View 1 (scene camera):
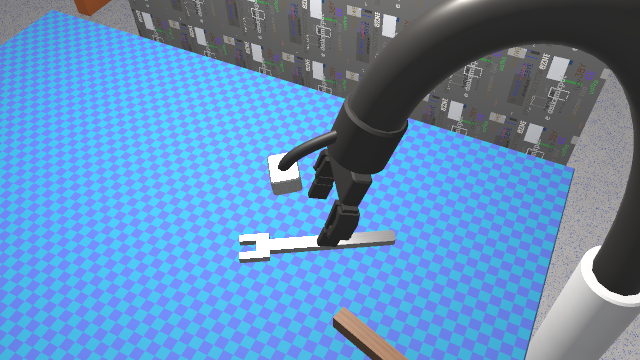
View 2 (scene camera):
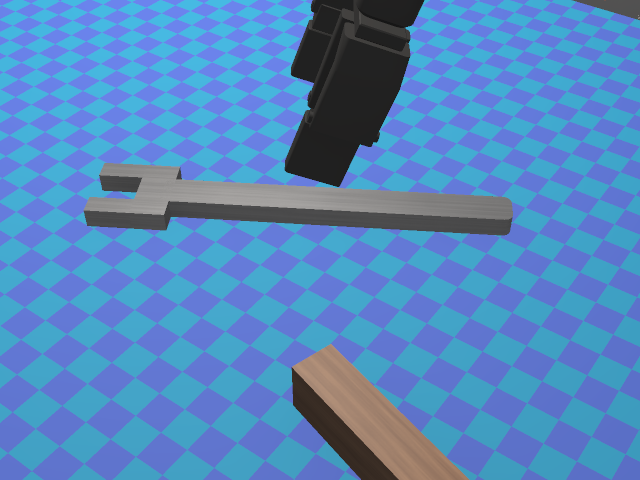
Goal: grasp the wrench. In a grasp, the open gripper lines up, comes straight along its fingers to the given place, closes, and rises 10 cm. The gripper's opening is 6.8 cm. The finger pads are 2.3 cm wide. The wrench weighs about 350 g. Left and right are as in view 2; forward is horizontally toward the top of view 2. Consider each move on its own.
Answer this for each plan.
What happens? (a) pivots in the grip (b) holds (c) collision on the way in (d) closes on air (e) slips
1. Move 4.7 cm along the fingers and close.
b
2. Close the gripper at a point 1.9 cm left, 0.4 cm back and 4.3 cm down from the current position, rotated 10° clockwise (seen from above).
b
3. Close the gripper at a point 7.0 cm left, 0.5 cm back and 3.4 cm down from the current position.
d
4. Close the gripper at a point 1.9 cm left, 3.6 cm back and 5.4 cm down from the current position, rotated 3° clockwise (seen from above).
c
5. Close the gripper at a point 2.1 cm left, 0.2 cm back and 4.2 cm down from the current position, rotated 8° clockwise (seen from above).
b
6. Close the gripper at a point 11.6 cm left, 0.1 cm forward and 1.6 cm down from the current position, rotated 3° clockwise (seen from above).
d
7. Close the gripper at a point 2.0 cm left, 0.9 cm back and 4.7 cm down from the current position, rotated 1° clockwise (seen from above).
b
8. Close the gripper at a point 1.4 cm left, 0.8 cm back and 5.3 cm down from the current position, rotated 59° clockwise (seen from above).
c
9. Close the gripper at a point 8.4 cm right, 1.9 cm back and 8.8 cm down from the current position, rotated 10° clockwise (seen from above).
c
